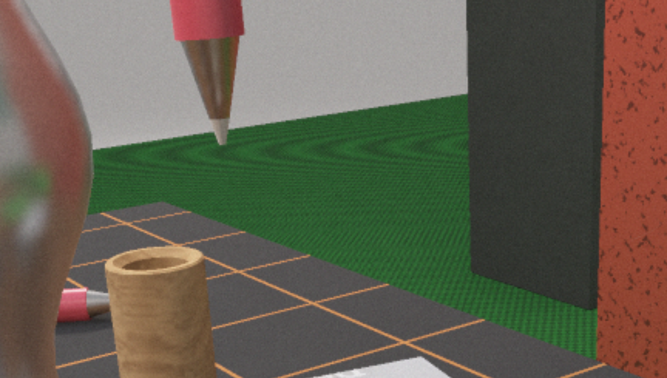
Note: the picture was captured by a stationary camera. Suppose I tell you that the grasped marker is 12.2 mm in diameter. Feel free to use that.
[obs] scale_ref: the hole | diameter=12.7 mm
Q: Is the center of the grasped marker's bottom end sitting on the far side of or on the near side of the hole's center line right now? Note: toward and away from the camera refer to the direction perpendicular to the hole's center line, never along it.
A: near side
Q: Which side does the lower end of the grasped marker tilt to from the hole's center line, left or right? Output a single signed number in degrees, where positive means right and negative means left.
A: 1
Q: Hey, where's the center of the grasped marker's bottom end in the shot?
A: [222, 144]
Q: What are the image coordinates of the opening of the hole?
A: [154, 258]
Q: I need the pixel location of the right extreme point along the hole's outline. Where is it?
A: [188, 255]
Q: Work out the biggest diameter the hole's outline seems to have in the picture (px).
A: 68 px
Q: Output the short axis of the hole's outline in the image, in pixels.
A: 17 px
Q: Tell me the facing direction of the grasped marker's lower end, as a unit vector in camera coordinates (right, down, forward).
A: [0.07, 0.94, 0.34]
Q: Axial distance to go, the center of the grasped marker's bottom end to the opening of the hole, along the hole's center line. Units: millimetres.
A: 21.4 mm
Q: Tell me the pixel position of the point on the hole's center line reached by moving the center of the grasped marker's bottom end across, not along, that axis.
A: [140, 145]
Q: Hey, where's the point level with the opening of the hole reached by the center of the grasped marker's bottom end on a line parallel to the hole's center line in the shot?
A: [233, 259]
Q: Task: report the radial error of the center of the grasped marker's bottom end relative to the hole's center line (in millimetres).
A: 15.7 mm
